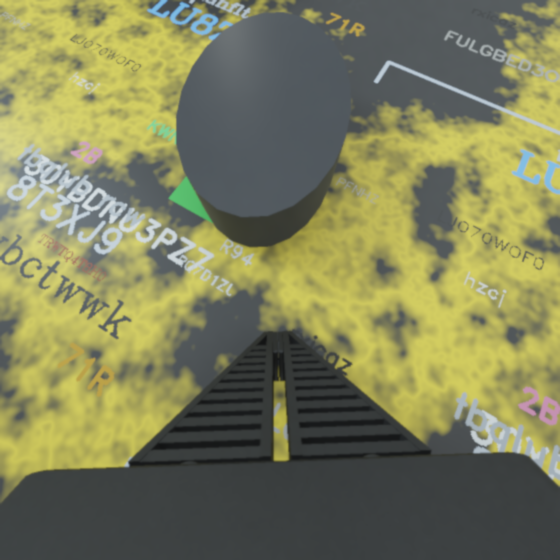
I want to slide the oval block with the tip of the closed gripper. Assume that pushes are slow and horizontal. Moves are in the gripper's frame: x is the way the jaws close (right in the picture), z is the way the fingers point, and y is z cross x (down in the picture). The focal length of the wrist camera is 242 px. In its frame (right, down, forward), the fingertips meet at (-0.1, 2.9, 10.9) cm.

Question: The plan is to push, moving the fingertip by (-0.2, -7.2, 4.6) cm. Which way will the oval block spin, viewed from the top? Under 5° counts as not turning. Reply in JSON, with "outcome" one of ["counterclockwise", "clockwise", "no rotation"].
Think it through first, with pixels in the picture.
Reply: The push goes from (278, 345) to (269, 182).
In the picture, it goes mostly up.
The center of mass is at (266, 129). Projected to the push's height, it's at (267, 137).
The push's line passes through the center of mass.
Pushing up, through the center of mass, slides it with almost no turn.
Answer: {"outcome": "no rotation"}
